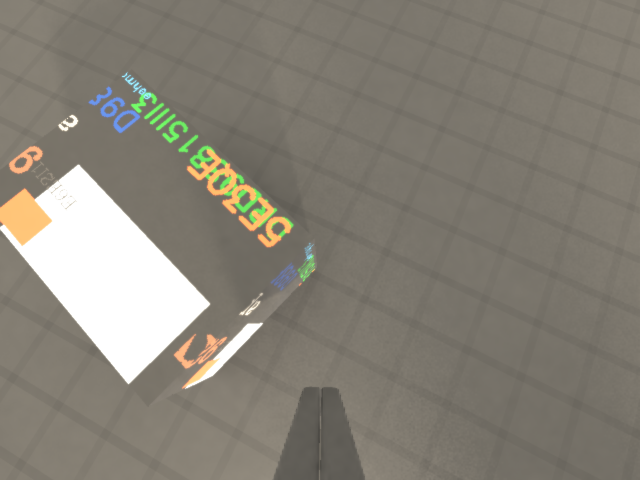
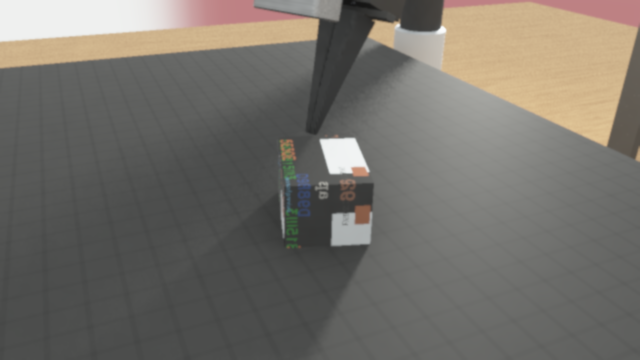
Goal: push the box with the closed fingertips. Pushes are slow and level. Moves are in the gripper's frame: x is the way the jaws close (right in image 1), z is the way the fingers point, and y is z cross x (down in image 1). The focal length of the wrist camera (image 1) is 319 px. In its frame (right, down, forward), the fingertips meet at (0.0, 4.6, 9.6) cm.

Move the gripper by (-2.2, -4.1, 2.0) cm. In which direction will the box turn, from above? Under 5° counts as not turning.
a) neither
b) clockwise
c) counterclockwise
c
